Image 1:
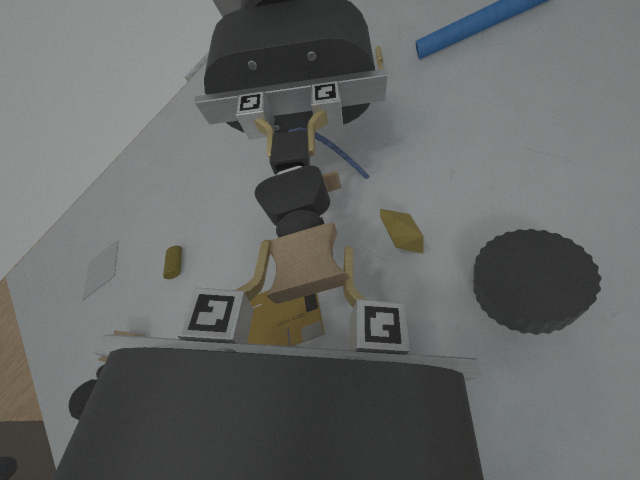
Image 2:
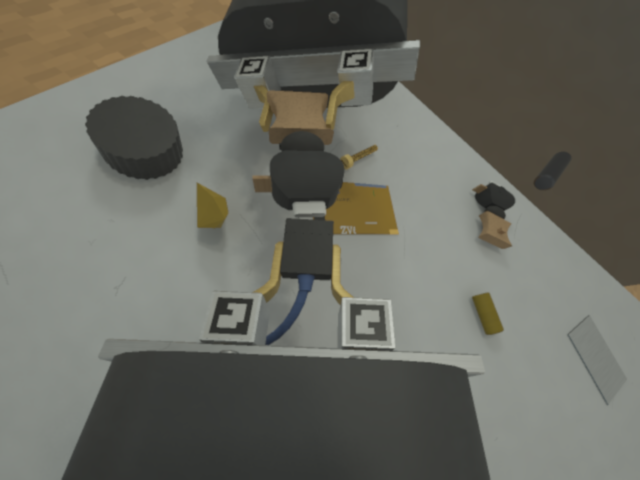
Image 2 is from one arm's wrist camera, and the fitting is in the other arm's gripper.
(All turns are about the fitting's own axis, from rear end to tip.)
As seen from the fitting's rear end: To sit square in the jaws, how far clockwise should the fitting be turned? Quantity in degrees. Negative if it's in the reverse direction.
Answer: 17

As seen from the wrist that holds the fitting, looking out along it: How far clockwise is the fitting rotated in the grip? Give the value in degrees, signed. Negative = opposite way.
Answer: -17
